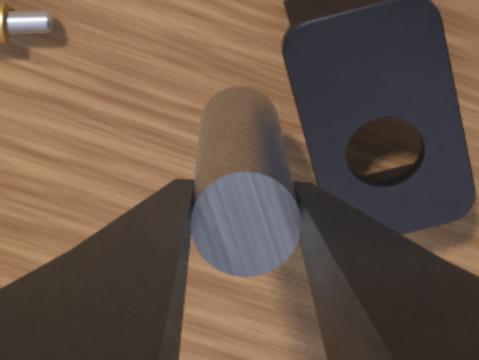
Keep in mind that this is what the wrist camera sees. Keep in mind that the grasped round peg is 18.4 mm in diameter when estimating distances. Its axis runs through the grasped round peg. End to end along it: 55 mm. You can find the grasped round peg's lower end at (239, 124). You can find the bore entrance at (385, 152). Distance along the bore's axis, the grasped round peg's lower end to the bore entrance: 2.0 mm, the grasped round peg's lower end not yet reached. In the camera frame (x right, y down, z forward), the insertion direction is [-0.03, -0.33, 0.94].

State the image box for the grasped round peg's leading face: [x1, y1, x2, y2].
[199, 86, 279, 163]

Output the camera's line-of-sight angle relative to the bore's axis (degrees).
32.9°

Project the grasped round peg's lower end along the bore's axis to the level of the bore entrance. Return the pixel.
(239, 120)

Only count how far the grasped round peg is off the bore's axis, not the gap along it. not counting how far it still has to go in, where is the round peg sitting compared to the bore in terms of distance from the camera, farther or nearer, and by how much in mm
nearer, 18.0 mm

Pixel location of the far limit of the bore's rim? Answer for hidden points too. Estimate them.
(393, 185)

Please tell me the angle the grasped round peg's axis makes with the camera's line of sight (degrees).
17.5°

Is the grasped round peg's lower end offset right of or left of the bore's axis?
Left

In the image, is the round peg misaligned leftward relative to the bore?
Yes

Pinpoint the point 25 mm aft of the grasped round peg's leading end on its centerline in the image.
(241, 162)

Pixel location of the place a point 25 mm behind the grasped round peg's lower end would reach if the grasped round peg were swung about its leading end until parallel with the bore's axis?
(246, 184)

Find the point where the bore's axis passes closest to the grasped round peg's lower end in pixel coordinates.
(387, 156)

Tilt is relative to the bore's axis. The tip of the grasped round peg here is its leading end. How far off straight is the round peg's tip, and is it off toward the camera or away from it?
11.3°, away from the camera

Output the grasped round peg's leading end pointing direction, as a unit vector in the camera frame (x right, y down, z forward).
[0.01, -0.14, 0.99]

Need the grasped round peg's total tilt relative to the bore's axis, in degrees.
11.3°
